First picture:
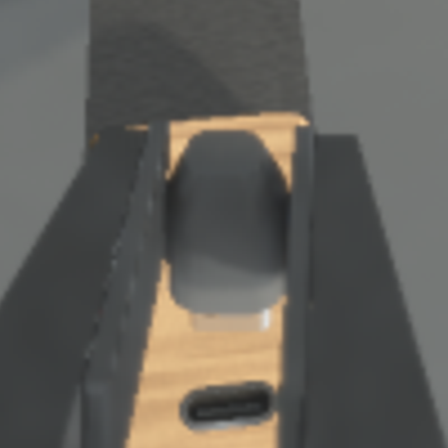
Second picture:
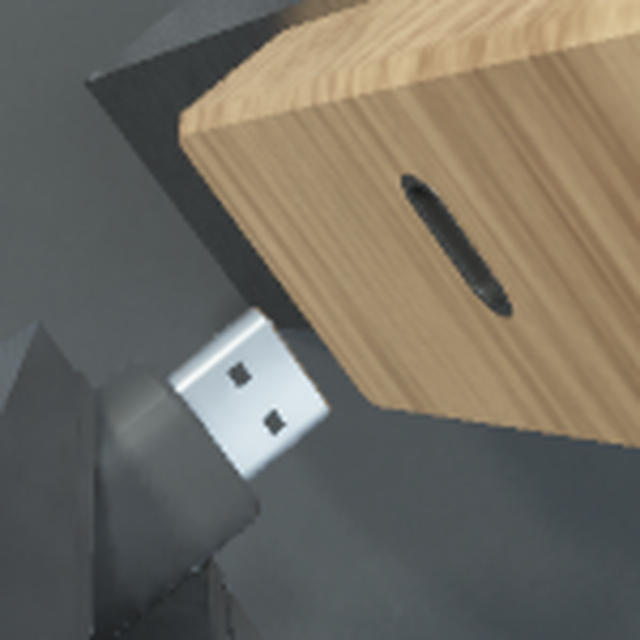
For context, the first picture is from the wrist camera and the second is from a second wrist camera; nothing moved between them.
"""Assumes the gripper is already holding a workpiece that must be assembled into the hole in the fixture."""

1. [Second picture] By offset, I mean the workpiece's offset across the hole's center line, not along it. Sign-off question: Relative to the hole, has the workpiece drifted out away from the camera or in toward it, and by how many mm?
Out away from the camera, 3 mm
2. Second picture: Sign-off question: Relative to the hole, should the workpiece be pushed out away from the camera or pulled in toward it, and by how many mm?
In toward the camera, 3 mm
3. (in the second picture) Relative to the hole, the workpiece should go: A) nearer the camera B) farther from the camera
A
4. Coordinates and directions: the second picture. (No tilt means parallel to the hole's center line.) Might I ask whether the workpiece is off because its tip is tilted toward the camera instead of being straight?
Yes
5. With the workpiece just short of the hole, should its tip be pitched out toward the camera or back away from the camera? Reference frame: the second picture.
Back away from the camera
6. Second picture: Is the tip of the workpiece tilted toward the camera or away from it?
toward
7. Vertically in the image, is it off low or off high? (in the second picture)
High
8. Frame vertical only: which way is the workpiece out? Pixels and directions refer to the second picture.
Toward the top
